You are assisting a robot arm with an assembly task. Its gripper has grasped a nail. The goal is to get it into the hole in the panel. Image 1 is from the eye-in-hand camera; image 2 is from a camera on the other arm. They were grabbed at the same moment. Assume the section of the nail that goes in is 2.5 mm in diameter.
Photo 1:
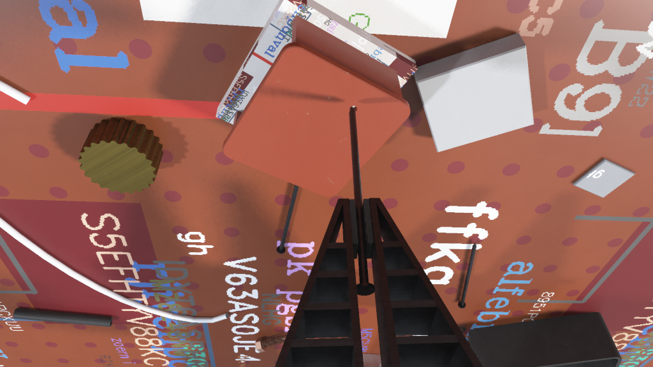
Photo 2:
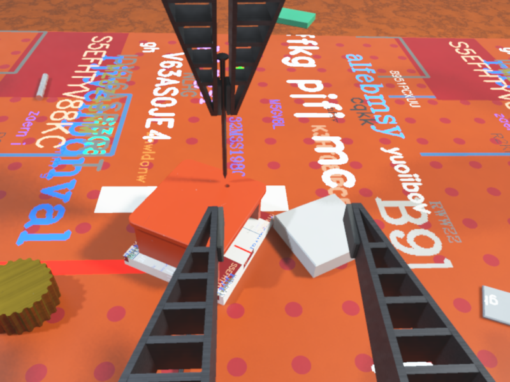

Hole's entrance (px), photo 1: (353, 109)
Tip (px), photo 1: (351, 106)
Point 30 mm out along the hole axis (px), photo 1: (359, 164)
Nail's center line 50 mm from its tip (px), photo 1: (359, 216)
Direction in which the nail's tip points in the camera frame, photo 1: [-0.01, -0.76, 0.65]
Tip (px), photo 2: (225, 178)
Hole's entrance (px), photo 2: (227, 185)
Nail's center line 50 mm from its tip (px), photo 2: (223, 102)
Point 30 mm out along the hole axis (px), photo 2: (226, 141)
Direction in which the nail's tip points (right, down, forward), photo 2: [-0.03, 0.70, 0.71]
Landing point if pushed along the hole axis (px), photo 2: (225, 182)
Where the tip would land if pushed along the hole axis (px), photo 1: (351, 102)

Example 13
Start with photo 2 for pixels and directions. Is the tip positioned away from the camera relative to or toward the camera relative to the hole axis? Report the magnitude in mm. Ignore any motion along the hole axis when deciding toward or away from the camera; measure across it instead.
Away, 3.1 mm

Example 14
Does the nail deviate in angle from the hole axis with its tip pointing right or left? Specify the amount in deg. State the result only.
Right, 1°

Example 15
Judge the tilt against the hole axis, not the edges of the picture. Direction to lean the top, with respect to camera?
Away from the camera.

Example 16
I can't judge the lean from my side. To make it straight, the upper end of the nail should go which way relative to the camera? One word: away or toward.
away

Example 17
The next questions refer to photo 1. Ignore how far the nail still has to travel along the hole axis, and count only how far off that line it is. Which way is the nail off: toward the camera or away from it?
Toward the camera, 3.3 mm.

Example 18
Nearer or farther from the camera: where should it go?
farther

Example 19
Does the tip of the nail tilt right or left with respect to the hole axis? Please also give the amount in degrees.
Right, 1°
